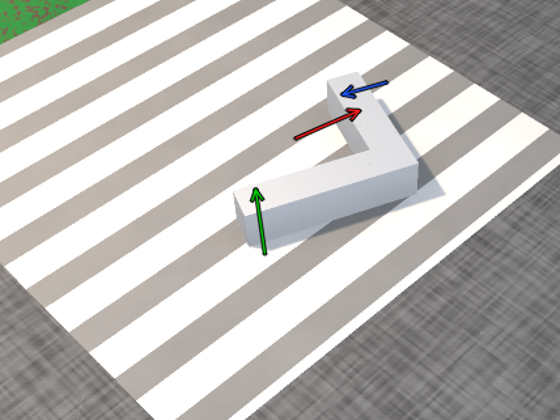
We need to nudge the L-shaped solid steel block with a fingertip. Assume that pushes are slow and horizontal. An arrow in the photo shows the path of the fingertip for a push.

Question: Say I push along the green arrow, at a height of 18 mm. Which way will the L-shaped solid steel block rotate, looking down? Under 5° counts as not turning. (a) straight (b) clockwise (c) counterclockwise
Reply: b
